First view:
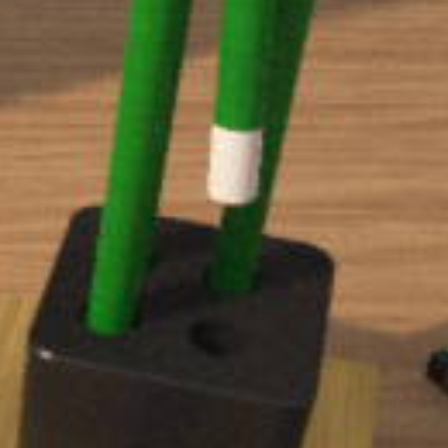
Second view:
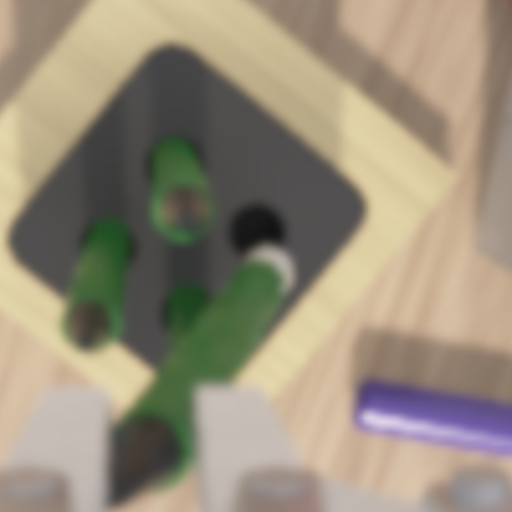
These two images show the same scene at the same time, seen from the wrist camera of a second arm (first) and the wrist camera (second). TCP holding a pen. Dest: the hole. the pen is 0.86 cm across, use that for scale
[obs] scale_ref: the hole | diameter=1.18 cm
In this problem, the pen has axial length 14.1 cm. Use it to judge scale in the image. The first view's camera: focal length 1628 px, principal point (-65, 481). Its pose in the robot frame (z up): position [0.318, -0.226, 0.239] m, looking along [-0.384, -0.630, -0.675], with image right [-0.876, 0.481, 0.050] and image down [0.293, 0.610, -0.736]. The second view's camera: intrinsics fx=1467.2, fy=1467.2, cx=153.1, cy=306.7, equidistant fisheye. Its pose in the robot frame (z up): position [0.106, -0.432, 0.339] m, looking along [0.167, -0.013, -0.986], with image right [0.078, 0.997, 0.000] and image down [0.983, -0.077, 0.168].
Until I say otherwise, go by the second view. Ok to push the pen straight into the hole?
Not yet. Swing the pen's rear end 10° to the right, pivoting on its leading end. Move the pen 3.3 mm toward the top of the picture. Then guide it straight in.
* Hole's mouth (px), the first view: (217, 337)
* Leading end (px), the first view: (231, 198)
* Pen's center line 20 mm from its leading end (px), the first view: (241, 90)
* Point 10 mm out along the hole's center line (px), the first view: (226, 295)
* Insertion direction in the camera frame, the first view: [-0.05, 0.74, 0.68]
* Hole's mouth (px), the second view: (257, 232)
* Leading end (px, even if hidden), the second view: (268, 271)
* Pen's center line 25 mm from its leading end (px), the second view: (254, 293)
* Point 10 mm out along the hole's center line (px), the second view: (260, 238)
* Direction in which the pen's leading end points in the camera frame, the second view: [0.17, -0.16, 0.97]
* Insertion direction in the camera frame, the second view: [0.00, -0.17, 0.99]
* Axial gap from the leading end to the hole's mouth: 32.1 mm
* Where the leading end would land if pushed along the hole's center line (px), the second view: (255, 248)
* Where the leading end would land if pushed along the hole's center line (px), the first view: (202, 340)
